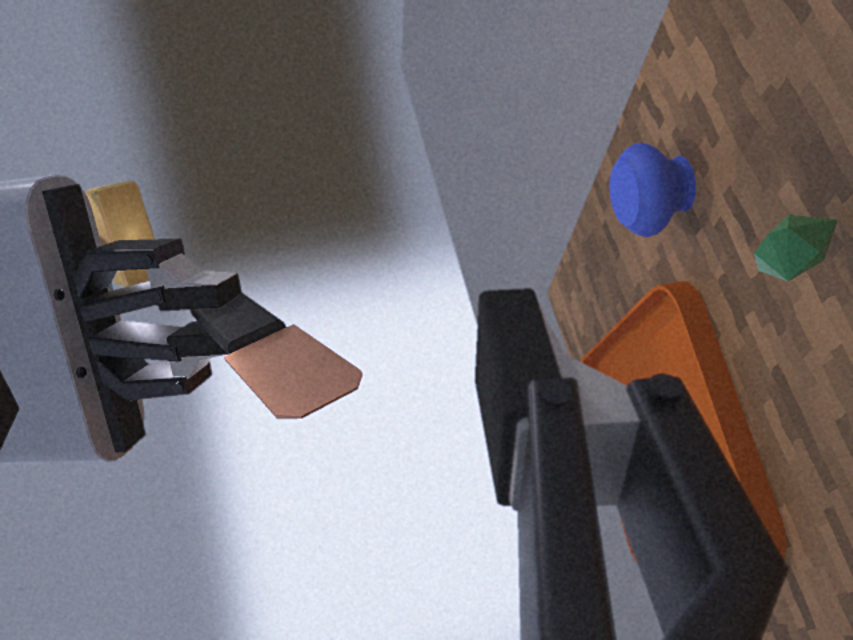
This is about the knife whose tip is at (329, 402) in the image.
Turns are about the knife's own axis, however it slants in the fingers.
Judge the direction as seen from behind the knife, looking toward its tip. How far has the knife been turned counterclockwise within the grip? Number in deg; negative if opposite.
-11.1
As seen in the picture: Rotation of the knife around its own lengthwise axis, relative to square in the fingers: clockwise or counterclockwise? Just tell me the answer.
Counterclockwise
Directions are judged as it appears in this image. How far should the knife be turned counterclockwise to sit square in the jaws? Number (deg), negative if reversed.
-11.1
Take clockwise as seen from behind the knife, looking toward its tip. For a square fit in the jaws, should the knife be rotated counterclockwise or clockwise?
Counterclockwise
